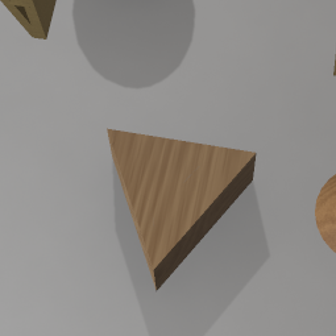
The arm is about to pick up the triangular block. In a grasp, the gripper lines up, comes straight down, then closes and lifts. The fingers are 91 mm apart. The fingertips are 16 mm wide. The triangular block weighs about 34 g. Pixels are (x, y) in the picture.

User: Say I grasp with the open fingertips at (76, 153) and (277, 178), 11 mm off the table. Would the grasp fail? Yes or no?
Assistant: No
